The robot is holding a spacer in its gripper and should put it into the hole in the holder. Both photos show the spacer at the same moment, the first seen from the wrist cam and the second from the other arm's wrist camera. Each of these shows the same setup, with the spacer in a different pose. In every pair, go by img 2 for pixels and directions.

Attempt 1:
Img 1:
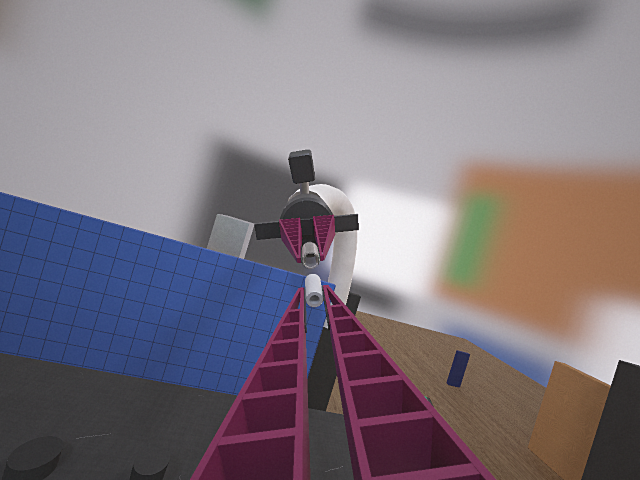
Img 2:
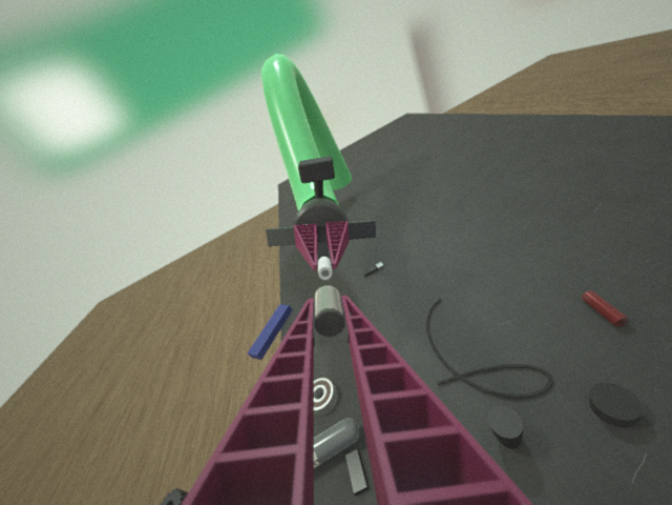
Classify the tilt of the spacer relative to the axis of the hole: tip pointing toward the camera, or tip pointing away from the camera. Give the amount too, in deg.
0°

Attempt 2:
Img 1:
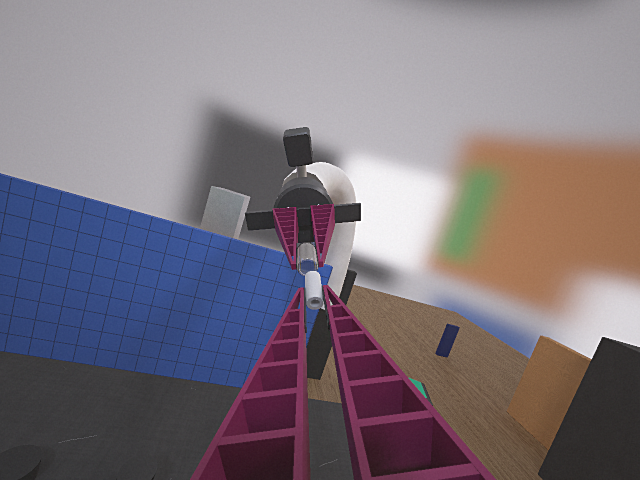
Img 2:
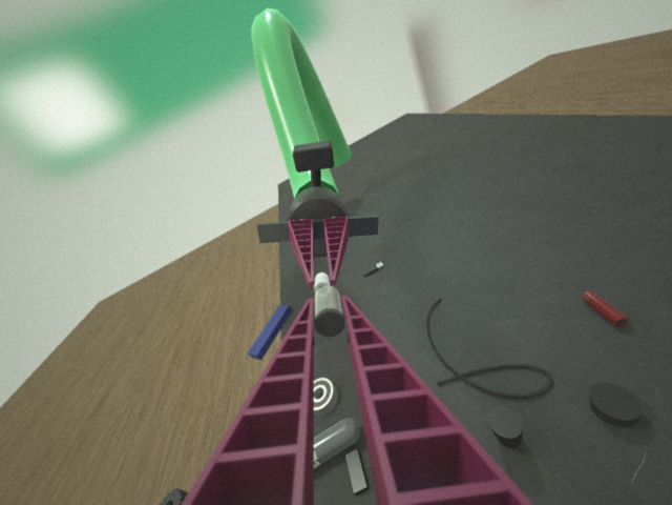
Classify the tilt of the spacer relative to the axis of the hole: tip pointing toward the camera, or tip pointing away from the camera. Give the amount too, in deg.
Toward, 7°

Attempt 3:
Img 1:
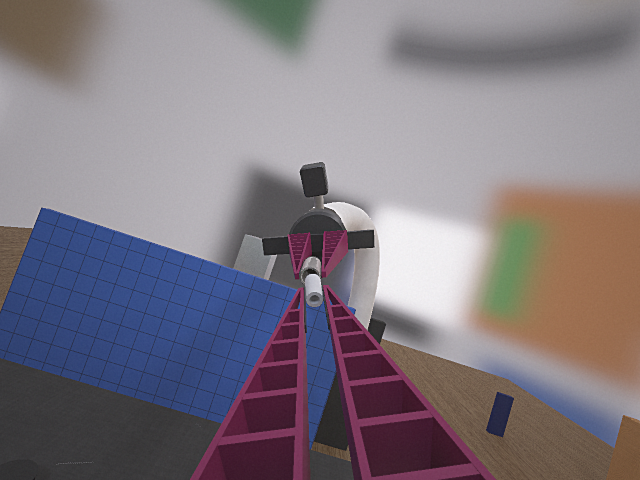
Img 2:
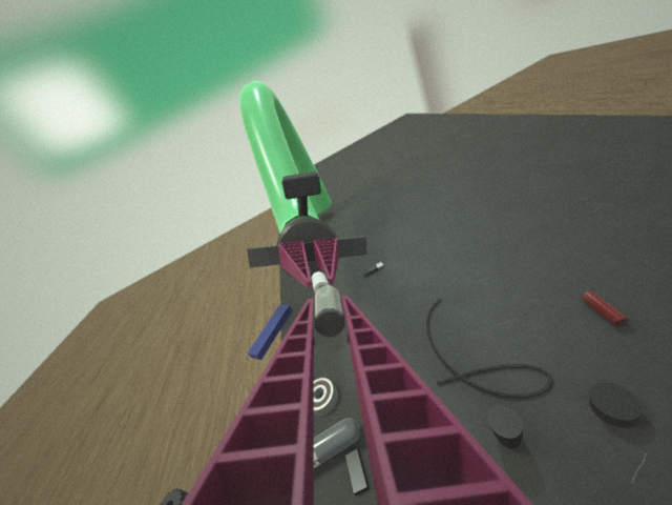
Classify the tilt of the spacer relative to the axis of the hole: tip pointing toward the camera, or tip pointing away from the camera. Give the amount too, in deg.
Toward, 6°

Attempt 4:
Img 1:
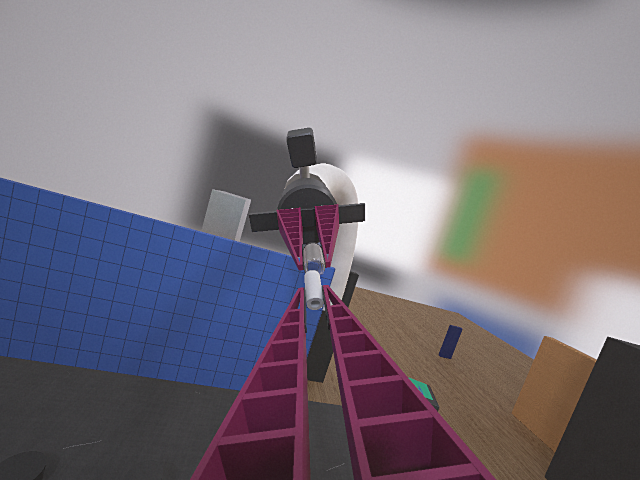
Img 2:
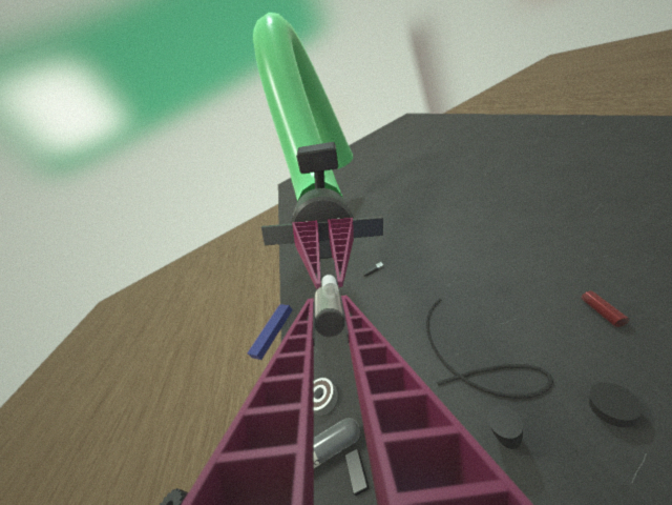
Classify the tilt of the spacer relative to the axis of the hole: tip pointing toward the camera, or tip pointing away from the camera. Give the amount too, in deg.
Toward, 10°

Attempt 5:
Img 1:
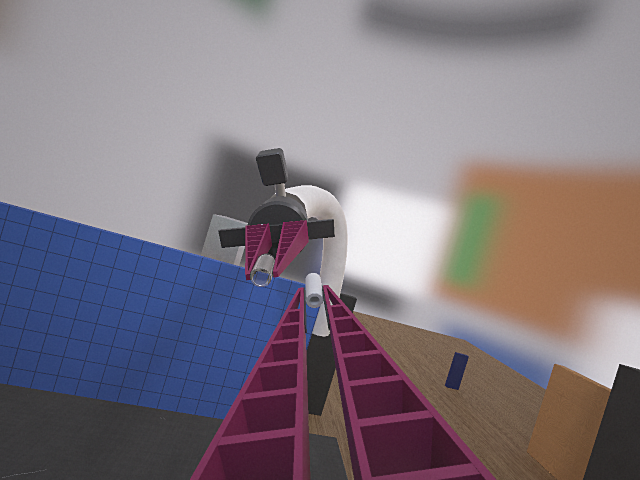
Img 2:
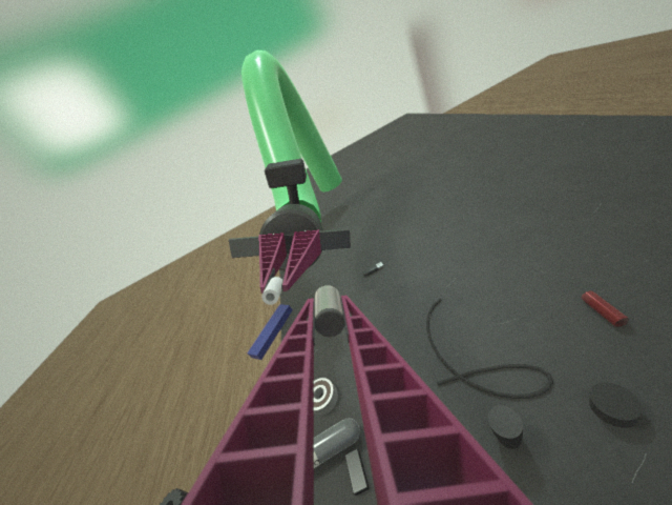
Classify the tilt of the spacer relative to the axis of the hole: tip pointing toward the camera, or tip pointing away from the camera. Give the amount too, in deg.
Toward, 3°

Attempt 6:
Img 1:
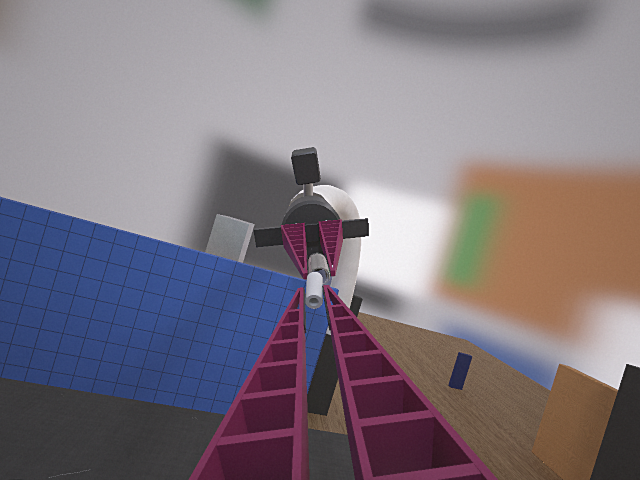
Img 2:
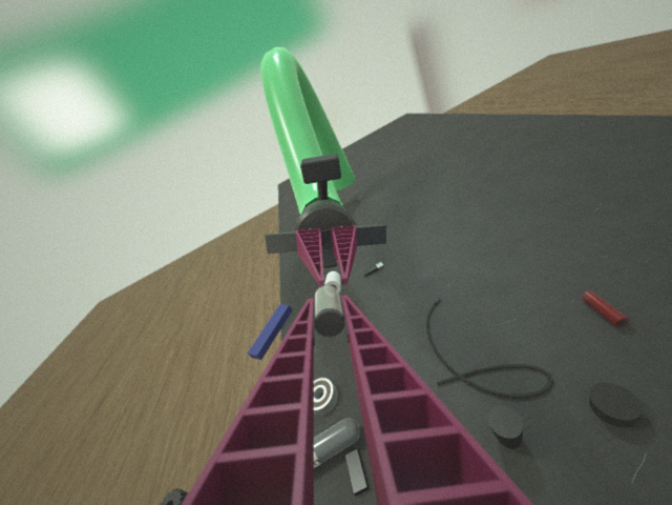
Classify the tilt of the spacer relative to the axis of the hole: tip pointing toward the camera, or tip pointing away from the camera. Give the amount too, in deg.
Toward, 8°
